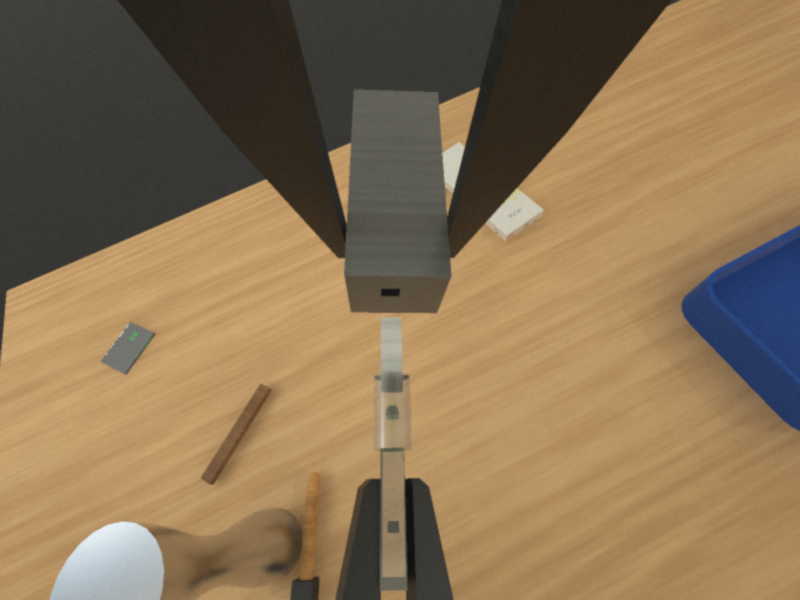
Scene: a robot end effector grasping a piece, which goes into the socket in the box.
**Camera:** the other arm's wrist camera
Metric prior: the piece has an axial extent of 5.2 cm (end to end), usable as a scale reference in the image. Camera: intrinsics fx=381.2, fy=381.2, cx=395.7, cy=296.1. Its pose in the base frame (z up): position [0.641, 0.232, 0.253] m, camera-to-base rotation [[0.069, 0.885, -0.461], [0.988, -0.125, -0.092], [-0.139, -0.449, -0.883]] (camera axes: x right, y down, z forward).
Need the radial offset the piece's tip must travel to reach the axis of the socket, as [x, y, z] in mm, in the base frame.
[-0.3, -0.8, -3.5]
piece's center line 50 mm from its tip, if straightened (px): [392, 567]
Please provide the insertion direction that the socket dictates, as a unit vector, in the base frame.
[-1.00, 0.07, 0.06]
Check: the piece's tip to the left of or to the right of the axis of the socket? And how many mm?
0 mm
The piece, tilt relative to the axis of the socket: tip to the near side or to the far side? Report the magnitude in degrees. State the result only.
far side, 2.4 degrees
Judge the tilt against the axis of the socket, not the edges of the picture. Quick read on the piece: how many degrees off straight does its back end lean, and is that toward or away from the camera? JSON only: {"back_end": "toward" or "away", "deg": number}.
{"back_end": "toward", "deg": 2.4}
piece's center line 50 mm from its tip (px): [393, 569]
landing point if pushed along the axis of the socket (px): [391, 286]
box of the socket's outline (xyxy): [380, 288, 400, 296]
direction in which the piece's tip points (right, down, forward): [-0.01, -0.90, 0.44]
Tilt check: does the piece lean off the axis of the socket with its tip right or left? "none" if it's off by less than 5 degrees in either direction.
none
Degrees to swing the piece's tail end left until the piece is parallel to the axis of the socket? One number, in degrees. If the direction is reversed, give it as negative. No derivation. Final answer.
0.4
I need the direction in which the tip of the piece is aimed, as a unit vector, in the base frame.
[-1.00, 0.06, 0.02]
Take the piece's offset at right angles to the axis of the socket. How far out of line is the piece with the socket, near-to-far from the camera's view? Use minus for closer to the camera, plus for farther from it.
-4 mm
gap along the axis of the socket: 9 mm
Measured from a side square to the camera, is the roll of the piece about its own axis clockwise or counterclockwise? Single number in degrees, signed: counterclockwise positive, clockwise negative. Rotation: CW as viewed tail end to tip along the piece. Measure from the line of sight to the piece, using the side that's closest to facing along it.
0.8
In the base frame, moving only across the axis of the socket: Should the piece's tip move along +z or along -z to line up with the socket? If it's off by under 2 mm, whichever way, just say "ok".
-z
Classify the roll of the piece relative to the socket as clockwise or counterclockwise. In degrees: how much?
counterclockwise, 2.8 degrees
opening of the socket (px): [390, 292]
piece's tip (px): [391, 321]
